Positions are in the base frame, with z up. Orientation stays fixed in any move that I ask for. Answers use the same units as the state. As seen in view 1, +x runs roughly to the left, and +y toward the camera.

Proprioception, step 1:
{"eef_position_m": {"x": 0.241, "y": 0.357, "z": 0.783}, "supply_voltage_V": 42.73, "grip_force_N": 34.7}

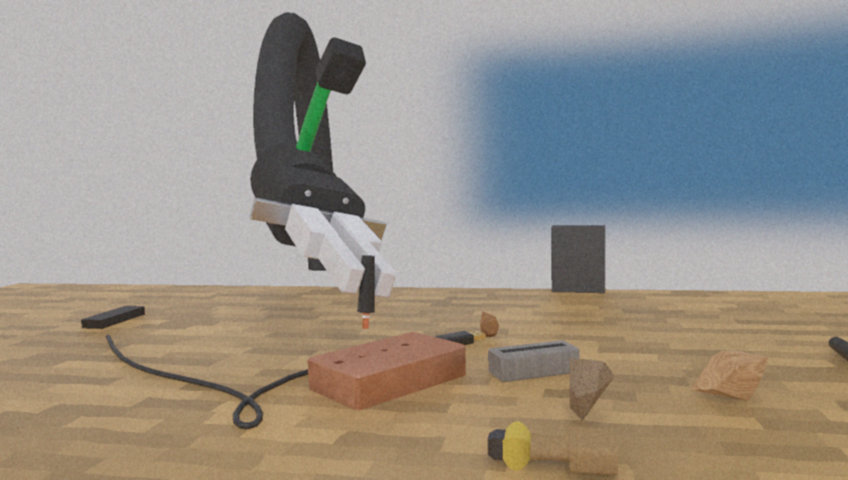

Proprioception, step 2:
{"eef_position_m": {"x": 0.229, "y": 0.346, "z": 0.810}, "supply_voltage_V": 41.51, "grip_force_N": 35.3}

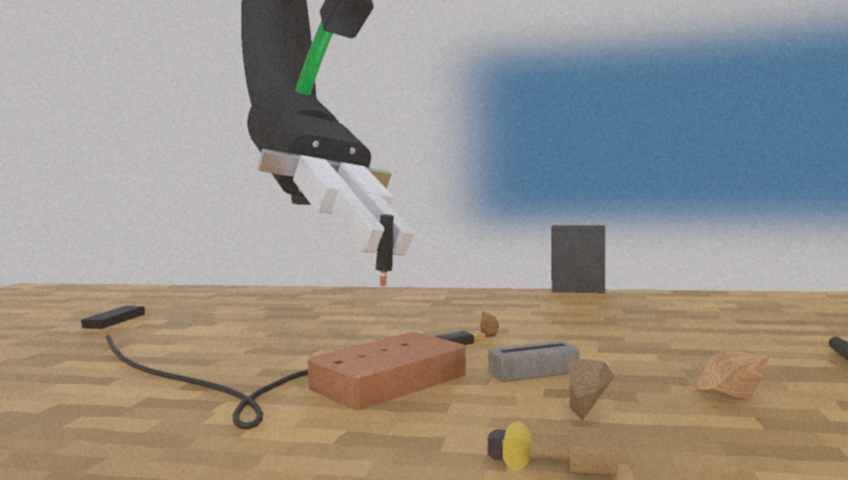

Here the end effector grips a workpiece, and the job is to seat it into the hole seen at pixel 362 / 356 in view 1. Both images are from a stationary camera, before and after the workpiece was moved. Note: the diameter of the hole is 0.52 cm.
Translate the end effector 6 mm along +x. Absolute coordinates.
{"x": 0.235, "y": 0.346, "z": 0.810}
